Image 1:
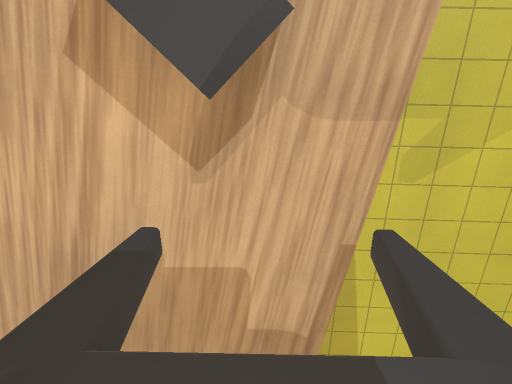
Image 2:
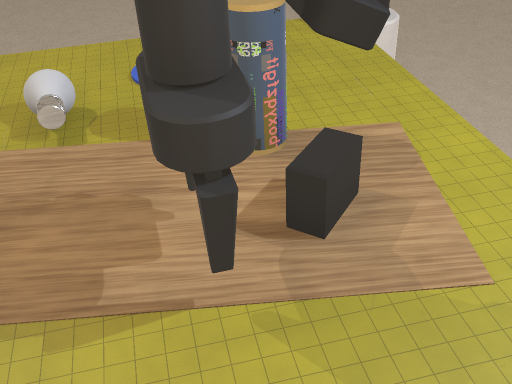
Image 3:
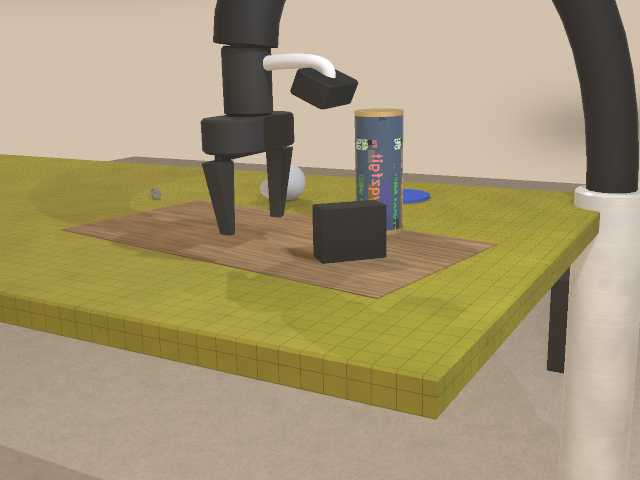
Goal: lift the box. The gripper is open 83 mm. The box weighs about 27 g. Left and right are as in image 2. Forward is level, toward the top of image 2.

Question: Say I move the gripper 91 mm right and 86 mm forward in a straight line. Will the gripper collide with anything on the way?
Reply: Yes
